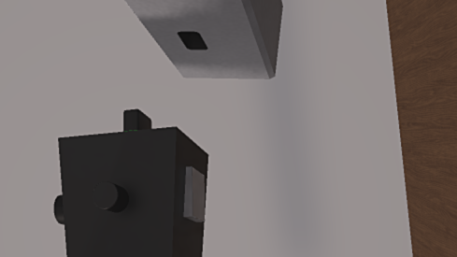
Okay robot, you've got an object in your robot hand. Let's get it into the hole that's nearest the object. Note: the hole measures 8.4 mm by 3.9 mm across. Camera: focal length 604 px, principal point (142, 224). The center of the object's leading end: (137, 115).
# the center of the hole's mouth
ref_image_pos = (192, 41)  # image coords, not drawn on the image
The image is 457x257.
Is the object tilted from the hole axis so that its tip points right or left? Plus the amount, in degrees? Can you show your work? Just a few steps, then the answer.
Tip at (137, 115)
20 mm back along its center line: (138, 227)
If it were straight, that would be at (123, 227)
The difference has a component of 14.6 px right
At about 5.75 px/mm, that's 14.6 / 5.75 = 2.5 mm
Its rear end leans asin(2.5 / 20) = 7° that way, so its tip points left
=> left, 7 degrees

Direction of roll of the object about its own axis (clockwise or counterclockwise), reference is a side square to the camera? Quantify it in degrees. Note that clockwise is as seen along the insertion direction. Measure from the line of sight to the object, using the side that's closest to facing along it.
counterclockwise, 20 degrees

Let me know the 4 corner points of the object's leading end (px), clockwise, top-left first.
(122, 110), (138, 108), (152, 119), (137, 121)

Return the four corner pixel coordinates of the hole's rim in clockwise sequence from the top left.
(176, 31), (197, 31), (208, 49), (188, 49)

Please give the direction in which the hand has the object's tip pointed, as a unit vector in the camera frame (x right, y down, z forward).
[0.00, -0.99, 0.11]

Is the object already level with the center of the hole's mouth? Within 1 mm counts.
no

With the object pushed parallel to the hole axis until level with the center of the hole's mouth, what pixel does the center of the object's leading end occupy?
(148, 32)

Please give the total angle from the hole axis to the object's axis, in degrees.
8 degrees

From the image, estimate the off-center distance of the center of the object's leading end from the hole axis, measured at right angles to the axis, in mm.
8.2 mm
